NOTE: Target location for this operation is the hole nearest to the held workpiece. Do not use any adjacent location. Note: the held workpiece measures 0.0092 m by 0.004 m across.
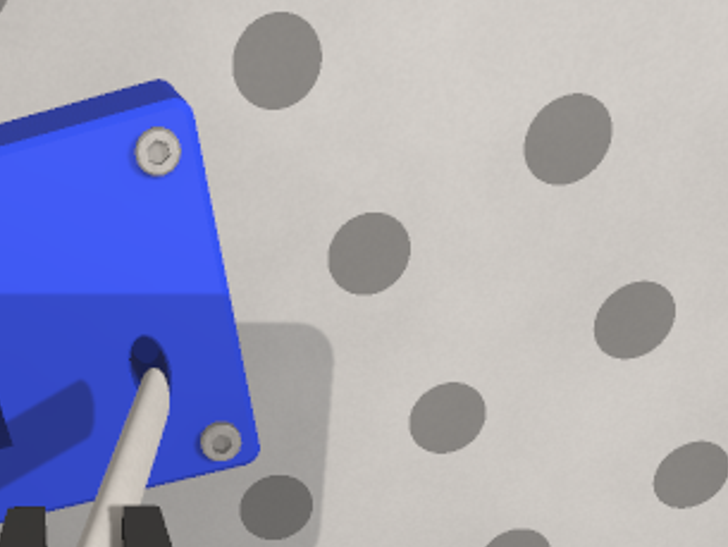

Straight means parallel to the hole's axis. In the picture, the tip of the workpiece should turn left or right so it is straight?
left
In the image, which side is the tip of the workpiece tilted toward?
Right
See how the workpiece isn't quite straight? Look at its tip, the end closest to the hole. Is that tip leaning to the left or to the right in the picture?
Right
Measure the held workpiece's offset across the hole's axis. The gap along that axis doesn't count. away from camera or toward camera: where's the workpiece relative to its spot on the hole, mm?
toward camera, 1.2 mm
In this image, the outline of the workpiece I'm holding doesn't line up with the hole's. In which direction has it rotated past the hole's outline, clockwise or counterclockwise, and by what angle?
Clockwise, 14°.
